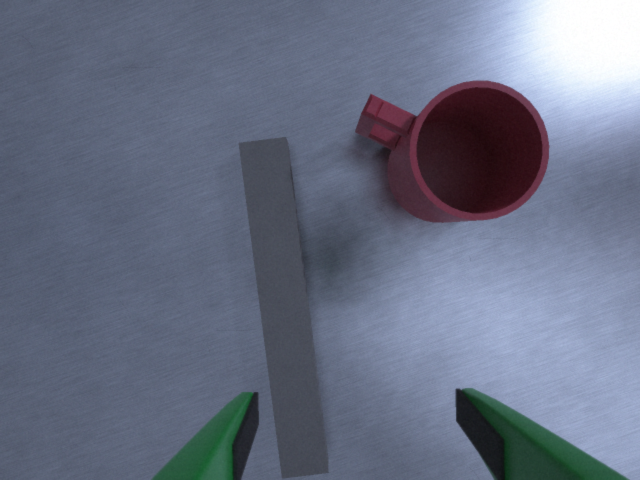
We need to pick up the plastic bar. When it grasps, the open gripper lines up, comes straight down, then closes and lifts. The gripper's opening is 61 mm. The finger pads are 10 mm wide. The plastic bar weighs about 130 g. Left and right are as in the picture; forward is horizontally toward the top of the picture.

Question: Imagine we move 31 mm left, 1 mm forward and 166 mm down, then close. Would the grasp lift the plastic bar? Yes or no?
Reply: Yes

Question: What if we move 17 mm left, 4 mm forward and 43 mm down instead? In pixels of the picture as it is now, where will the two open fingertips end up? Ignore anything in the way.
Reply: [230, 357] and [382, 354]

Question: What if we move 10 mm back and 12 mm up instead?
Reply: [253, 460] and [467, 456]

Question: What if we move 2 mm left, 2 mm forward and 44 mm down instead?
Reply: [269, 362] and [420, 360]
